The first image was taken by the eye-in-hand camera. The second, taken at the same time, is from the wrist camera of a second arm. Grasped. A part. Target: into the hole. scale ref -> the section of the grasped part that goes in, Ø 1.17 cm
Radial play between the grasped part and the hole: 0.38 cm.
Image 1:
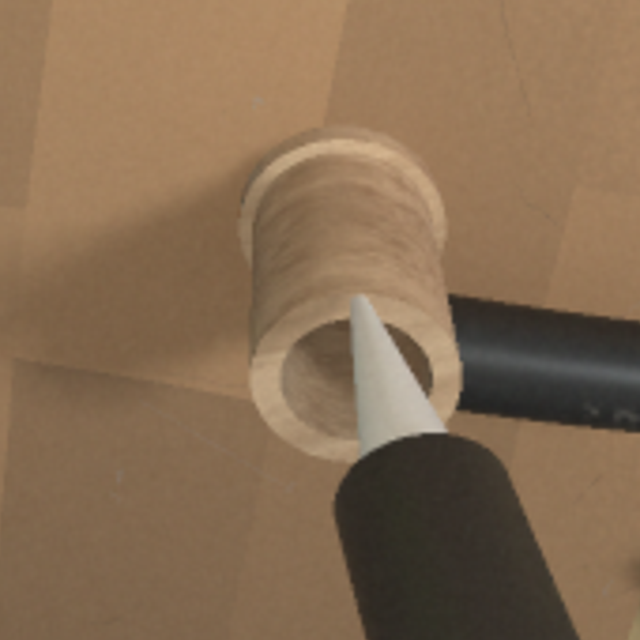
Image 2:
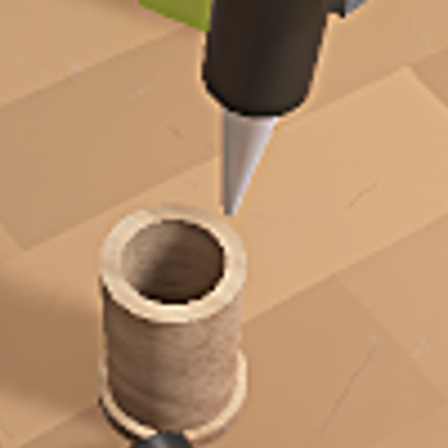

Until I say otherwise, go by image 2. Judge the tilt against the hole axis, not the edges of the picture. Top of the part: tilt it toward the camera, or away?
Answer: Away

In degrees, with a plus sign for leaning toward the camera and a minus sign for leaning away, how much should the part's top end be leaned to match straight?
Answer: -4°

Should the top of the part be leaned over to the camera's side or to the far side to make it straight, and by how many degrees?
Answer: To the far side, 4 degrees.

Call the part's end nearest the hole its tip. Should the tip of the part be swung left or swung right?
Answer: It should be swung right.

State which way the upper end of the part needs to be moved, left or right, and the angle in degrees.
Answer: Left, 4 degrees

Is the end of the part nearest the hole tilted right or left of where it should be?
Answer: left

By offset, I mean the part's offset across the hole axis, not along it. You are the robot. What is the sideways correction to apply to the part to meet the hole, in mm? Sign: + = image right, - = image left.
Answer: -9.9 mm

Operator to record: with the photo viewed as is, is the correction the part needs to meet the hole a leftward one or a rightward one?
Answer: Leftward

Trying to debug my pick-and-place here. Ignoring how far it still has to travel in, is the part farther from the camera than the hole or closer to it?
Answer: Farther
